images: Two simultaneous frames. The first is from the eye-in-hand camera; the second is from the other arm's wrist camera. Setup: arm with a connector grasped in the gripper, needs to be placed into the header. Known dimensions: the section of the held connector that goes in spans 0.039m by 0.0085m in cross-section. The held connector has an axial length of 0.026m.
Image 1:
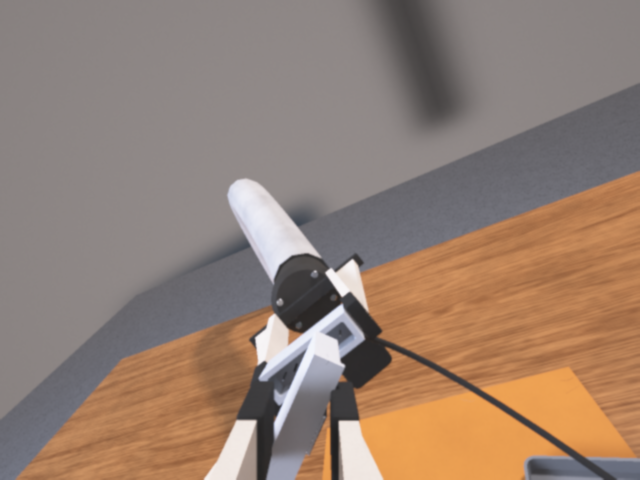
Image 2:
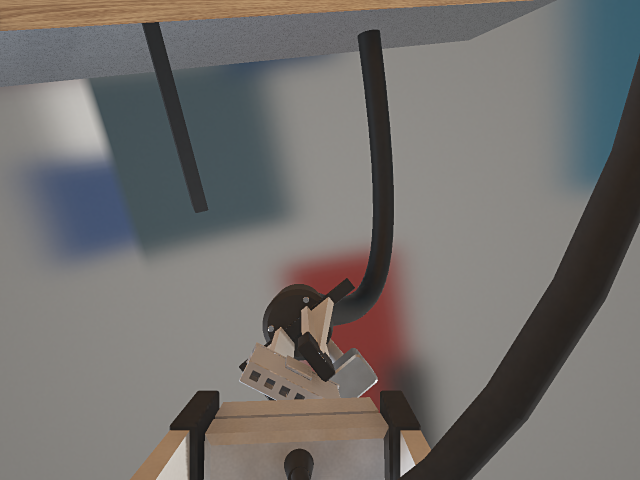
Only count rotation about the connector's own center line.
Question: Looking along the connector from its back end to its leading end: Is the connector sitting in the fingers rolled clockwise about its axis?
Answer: yes
